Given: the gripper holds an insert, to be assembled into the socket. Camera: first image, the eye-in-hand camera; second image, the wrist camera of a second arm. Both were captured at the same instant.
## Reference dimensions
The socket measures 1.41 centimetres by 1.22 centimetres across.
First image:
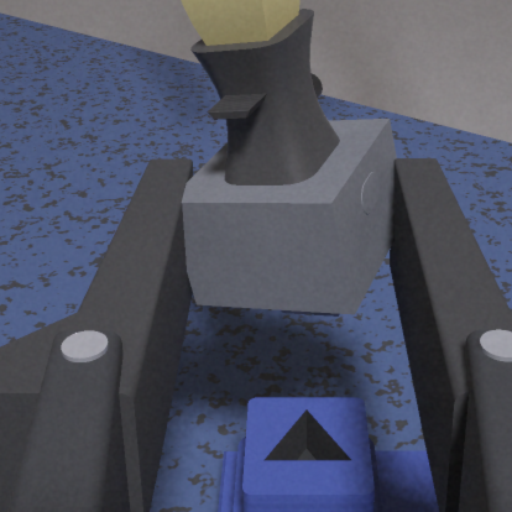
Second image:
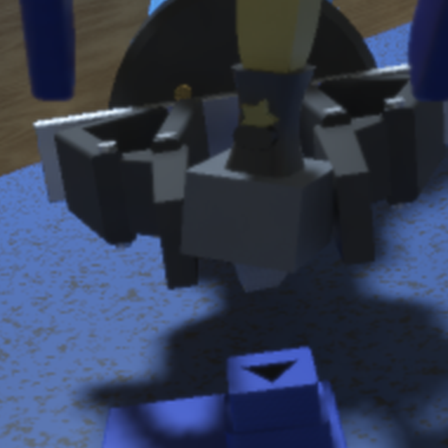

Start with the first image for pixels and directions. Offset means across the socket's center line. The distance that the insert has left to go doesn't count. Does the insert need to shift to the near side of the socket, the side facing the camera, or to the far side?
near
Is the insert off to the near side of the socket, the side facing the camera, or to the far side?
far
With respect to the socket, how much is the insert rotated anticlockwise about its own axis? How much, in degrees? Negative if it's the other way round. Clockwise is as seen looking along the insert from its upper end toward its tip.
-22.3
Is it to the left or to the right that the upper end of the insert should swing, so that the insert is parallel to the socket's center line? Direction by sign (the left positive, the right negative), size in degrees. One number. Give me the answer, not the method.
-11.5
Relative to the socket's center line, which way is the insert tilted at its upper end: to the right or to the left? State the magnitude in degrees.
Left, 11.5 degrees
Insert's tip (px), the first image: [316, 304]
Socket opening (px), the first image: [307, 442]
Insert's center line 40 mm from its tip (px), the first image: [262, 68]
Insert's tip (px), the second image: [254, 285]
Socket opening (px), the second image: [270, 369]
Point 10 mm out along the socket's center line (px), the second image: [265, 329]
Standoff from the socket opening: 22.7 mm
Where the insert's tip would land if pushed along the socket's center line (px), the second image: [265, 379]
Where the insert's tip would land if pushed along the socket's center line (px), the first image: [315, 419]
